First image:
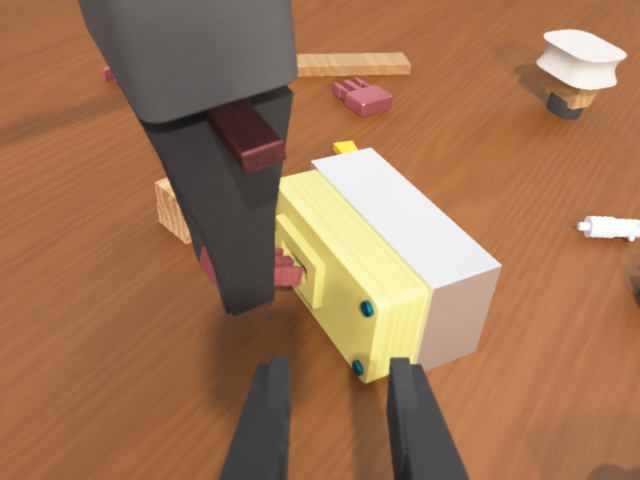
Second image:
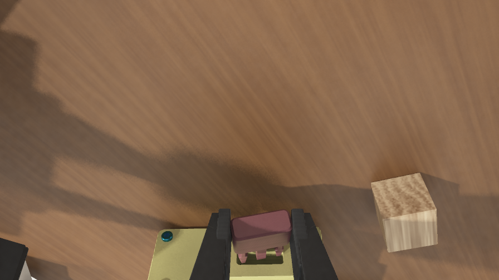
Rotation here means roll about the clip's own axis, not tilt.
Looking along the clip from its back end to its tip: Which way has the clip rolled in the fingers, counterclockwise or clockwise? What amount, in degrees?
Counterclockwise, 11°
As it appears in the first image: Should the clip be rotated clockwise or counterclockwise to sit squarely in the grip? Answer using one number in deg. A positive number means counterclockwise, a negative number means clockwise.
-11
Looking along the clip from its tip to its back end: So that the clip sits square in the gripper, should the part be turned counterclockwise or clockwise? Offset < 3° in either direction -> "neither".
Counterclockwise
